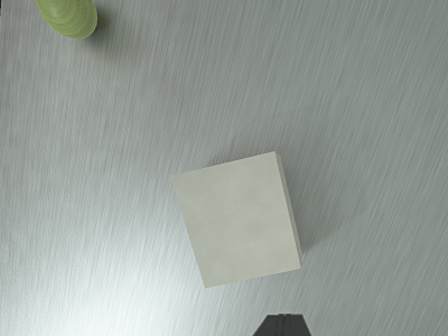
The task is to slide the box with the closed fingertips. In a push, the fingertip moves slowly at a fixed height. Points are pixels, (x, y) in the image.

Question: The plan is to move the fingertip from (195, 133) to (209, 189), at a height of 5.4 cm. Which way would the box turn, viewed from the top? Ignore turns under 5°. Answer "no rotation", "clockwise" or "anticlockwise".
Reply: anticlockwise

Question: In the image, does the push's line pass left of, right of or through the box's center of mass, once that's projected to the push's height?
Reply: Left of it

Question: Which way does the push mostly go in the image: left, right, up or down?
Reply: down
